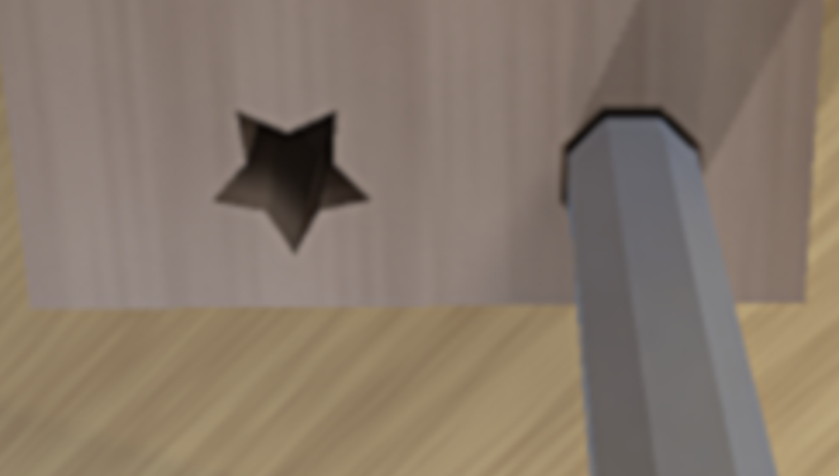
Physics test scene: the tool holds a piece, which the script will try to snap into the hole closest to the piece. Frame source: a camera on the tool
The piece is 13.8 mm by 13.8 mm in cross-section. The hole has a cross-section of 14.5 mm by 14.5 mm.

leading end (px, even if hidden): x=631, y=177
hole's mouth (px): x=630, y=174
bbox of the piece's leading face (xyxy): [576, 124, 686, 228]
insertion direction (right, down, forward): [-0.02, -0.46, 0.89]
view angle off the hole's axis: 19.4°
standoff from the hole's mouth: 1.8 mm
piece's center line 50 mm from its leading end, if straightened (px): x=662, y=367
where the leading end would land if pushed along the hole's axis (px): x=630, y=171
